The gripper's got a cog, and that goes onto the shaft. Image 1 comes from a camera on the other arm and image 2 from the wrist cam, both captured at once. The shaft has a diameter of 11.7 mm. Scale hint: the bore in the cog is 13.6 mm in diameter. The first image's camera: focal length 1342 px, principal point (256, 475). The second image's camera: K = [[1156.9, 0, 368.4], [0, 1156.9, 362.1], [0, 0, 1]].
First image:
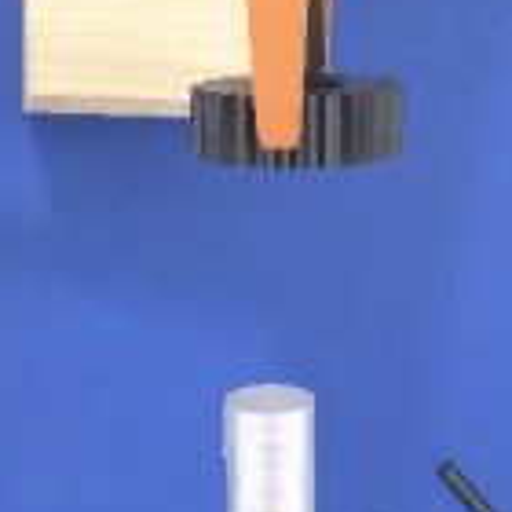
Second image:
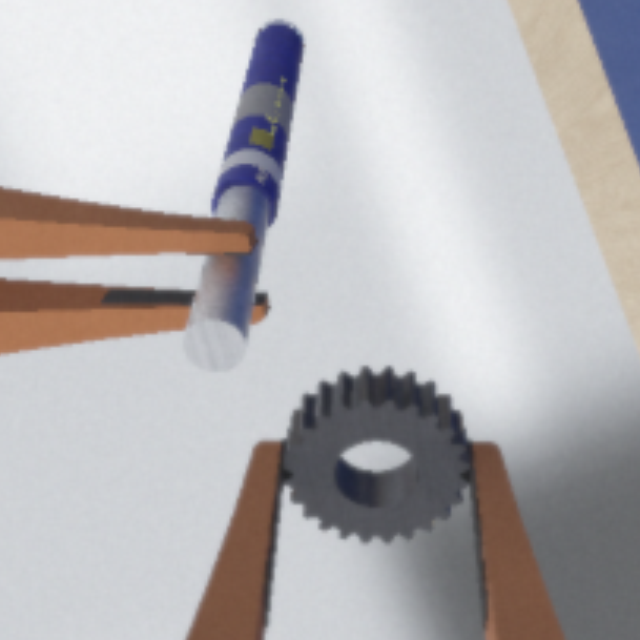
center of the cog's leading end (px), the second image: (376, 439)
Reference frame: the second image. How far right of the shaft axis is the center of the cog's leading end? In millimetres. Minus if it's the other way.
30
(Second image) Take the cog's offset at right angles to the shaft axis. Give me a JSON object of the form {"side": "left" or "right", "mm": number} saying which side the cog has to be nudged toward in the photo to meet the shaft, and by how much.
{"side": "left", "mm": 30}
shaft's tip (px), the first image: (269, 399)
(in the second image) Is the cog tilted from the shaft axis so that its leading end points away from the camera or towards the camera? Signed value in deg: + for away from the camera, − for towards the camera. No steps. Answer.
0
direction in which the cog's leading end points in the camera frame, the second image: [0.01, -0.57, 0.82]
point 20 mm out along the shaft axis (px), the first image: (267, 245)
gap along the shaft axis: 27 mm
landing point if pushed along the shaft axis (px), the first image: (297, 332)
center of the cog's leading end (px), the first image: (296, 151)
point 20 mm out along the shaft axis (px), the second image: (200, 411)
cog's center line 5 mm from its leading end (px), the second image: (376, 458)
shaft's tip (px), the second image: (214, 346)
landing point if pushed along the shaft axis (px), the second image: (377, 349)
